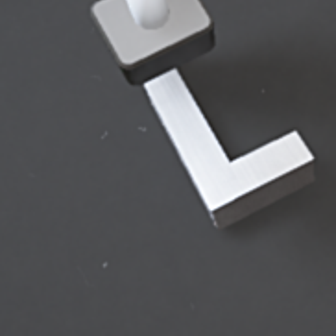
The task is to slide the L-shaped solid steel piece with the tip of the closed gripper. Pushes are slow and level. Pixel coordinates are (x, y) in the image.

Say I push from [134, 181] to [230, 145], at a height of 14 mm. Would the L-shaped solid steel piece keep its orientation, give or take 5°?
Yes.
